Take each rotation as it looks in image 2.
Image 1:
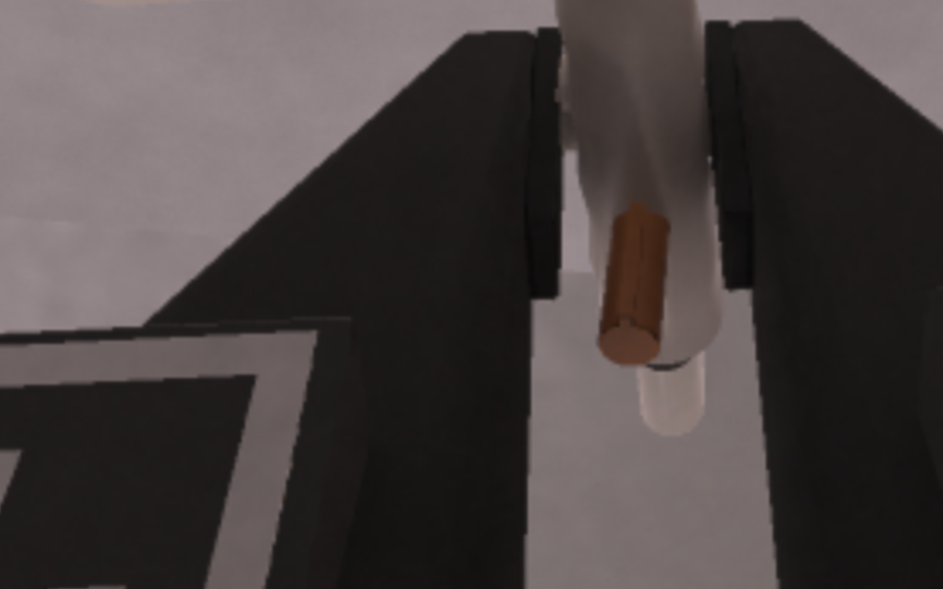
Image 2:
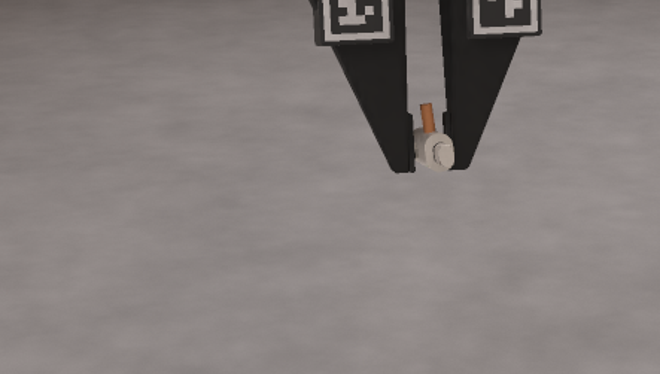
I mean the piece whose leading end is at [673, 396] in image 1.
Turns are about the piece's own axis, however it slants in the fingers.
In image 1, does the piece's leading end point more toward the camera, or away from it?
away

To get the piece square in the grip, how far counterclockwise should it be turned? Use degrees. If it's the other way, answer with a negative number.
-6

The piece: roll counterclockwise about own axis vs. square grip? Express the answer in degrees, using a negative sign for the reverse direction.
6
